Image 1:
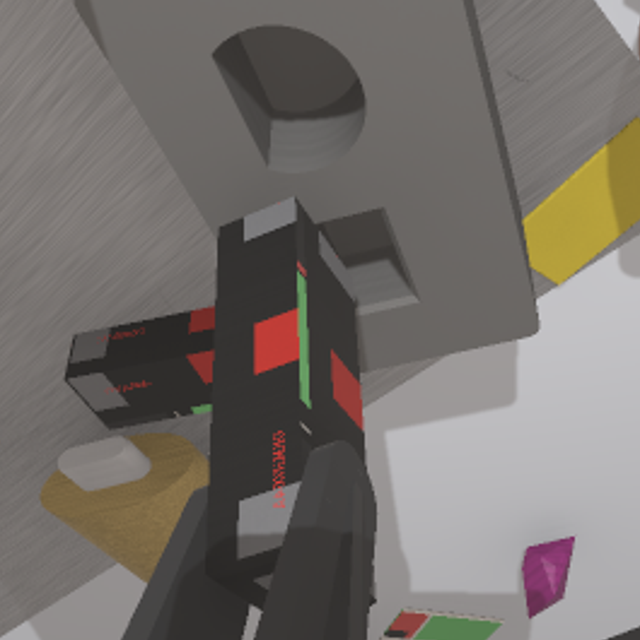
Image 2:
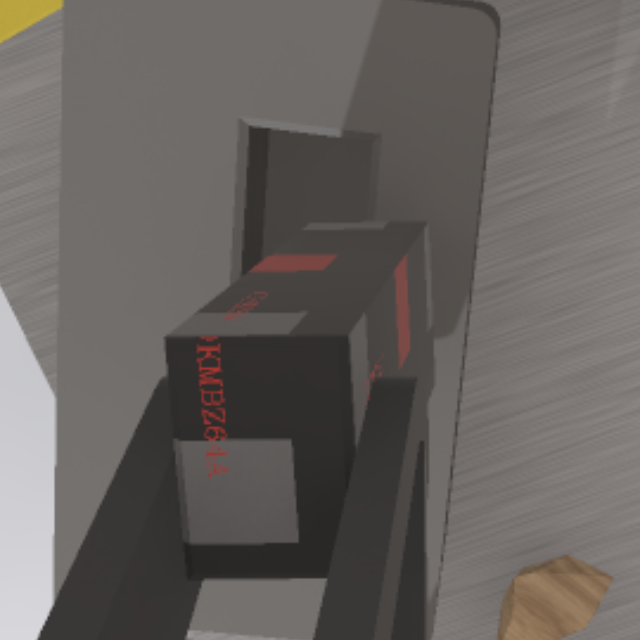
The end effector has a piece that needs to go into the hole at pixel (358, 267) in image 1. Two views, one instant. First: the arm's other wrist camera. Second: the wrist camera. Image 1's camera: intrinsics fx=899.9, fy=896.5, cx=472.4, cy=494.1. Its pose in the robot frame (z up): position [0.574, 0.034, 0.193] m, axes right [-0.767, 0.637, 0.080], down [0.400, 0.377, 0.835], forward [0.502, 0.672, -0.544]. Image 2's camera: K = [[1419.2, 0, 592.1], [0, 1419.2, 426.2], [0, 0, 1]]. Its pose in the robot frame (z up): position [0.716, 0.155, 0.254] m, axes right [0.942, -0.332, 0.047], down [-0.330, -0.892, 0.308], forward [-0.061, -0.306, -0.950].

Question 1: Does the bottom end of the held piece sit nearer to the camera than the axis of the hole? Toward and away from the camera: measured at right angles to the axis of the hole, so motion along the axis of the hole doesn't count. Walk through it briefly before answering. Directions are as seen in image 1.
Image 1: tip at [288, 250], hole at [358, 267]
Image 2: tip at [374, 303], hole at [304, 220]
Let g be the gap along the axis, d the offset away from image 1's camera, and s the offset to the right in image 1
s ≈ -14.8 mm
In image 1 it looks -3.2 mm out along the axis: 0.68 g + 0.74 d + 0.04 s = -3.2
In image 2 it looks 2.6 mm out along the axis: 0.22 g - 0.95 d + 0.23 s = 2.6
Solving: g = 2.4 mm, d = -5.8 mm
Answer: yes
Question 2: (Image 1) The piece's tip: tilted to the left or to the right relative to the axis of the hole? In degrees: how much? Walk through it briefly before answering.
Tip at [288, 250]
50 mm back along its center line: [292, 443]
If it were straight, that would be at [279, 441]
The difference has a component of 12.7 px to the right
At about 5.67 px/mm, that's 12.7 / 5.67 = 2.2 mm
Its back end leans asin(2.2 / 50) = 3° that way, so its tip points to the left
Answer: left, 3°
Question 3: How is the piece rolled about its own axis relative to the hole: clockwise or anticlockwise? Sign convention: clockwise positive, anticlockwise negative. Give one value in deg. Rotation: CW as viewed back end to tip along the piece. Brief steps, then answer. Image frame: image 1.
Across its tip, its midline runs from [256, 263] to [321, 237]
Matched to the hole, that would run from [253, 259] to [323, 241]
So it's rolled about 8° anticlockwise
Answer: -8
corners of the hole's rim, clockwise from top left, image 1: [297, 233], [380, 213], [413, 298], [338, 315]
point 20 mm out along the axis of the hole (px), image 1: [359, 334]
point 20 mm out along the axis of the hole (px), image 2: [282, 245]
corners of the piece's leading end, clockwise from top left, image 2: [318, 228], [423, 227], [429, 375], [327, 377]
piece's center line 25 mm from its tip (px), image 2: [349, 339]
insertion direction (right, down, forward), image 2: [-0.05, -0.31, 0.95]
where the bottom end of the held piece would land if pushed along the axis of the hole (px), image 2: [376, 299]
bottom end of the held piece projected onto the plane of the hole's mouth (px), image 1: [288, 242]
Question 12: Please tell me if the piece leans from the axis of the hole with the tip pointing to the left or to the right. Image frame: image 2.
right
